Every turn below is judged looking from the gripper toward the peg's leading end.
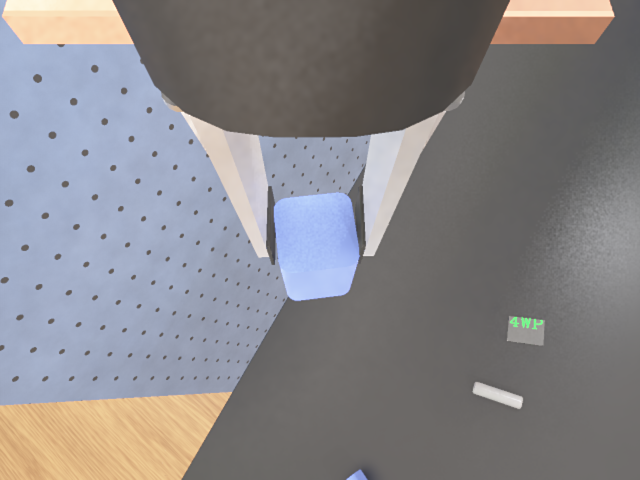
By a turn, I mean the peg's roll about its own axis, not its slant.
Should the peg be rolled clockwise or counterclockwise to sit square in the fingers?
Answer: clockwise

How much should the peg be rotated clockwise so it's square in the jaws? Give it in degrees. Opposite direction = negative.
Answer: 6
